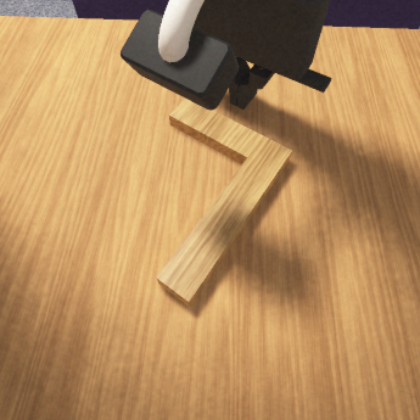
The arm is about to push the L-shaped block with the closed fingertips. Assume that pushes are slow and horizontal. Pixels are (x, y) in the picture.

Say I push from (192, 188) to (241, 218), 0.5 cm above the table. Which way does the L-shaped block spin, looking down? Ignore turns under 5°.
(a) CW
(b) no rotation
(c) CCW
c
